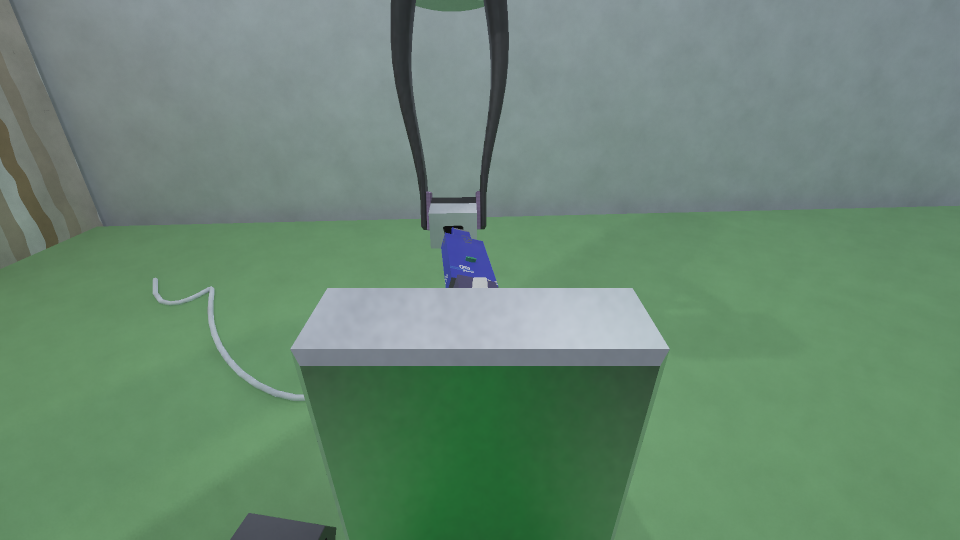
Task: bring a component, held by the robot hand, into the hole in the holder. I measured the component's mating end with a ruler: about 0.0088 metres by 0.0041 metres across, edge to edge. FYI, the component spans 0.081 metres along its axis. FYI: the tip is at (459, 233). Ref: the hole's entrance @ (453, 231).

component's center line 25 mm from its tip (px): (464, 255)
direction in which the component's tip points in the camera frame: [-0.13, -0.46, 0.88]
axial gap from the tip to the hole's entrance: 17.0 mm
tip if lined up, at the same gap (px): (452, 245)
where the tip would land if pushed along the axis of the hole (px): (459, 219)

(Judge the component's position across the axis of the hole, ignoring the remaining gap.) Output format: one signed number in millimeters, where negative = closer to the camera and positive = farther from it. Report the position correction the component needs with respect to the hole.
6.7

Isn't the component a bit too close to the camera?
Yes

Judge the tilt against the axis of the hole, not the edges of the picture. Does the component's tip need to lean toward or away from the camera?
It needs to lean toward the camera.

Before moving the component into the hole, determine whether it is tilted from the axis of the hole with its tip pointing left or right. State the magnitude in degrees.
left, 5°

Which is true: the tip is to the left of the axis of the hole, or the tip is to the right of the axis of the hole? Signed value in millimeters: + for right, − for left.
+3.1

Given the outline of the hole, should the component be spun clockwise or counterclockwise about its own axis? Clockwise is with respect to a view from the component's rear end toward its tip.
counterclockwise
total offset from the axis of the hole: 7.4 mm
